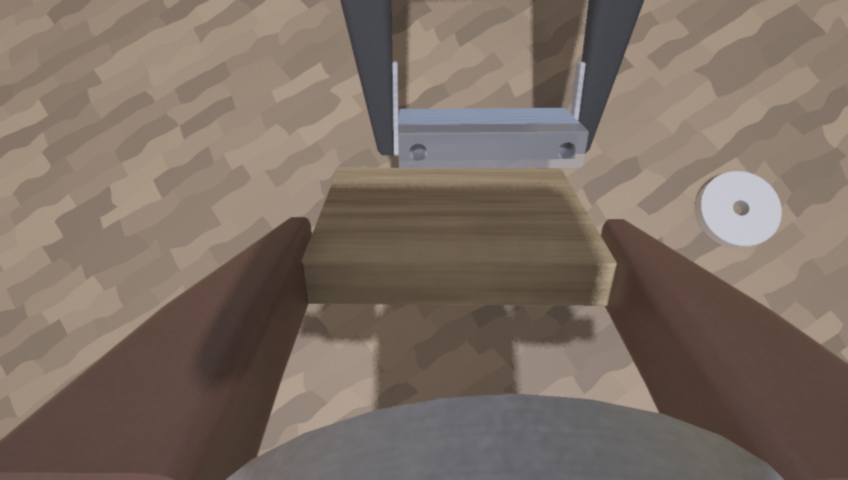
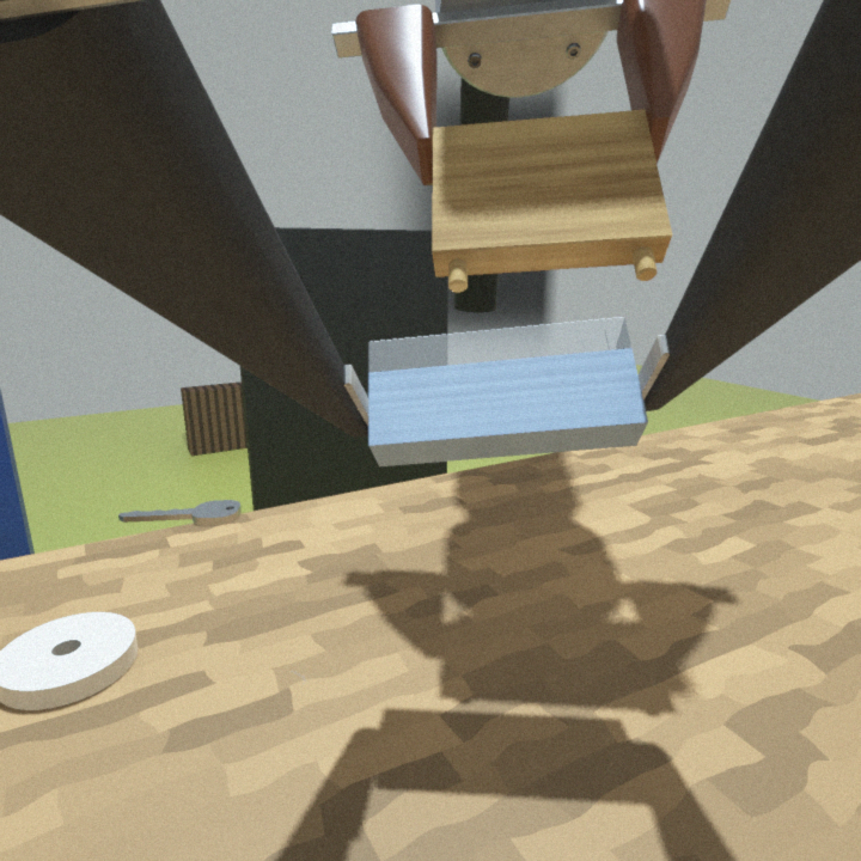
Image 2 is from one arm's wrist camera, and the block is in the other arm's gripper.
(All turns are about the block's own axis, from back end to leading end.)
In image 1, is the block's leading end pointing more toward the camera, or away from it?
away
